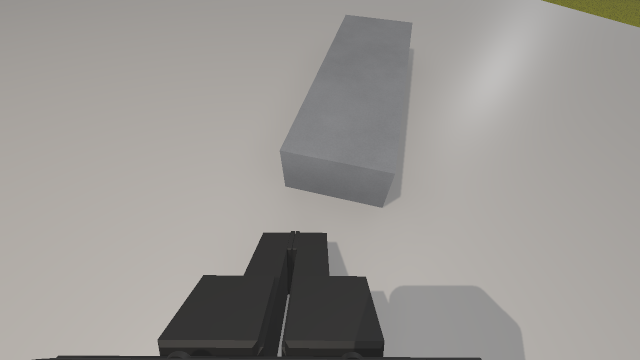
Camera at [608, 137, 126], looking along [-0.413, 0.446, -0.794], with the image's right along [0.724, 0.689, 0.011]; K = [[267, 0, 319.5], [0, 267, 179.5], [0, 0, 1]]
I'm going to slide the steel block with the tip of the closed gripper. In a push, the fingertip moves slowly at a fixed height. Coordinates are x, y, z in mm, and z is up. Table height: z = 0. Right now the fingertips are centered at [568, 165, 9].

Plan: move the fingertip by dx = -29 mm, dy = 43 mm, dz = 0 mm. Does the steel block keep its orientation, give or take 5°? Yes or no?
Yes

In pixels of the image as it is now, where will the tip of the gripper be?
[316, 167]
